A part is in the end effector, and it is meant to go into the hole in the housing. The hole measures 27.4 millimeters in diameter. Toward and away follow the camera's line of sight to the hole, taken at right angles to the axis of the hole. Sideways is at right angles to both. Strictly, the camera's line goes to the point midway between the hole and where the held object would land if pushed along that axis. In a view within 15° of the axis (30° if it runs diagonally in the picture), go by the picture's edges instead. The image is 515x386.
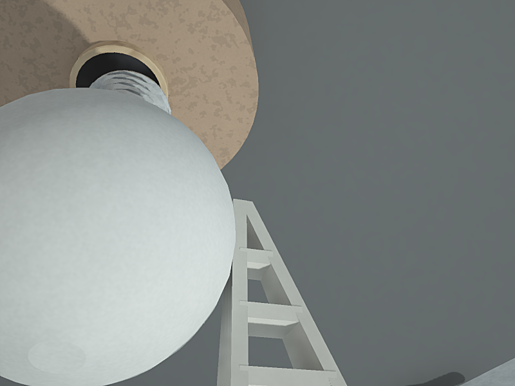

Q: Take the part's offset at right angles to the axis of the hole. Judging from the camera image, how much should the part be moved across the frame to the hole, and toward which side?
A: 4 mm toward the left
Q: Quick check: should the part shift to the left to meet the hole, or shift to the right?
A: It should shift to the left.
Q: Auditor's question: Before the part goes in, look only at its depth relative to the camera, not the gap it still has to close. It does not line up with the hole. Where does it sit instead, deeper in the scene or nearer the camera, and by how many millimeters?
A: Nearer the camera, 2 mm
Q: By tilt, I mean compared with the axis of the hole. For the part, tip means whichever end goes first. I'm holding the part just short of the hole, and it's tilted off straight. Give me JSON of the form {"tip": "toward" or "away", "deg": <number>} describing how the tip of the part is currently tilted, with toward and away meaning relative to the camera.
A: {"tip": "away", "deg": 4}
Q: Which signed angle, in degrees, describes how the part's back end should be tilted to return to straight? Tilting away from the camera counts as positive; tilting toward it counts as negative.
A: +4°
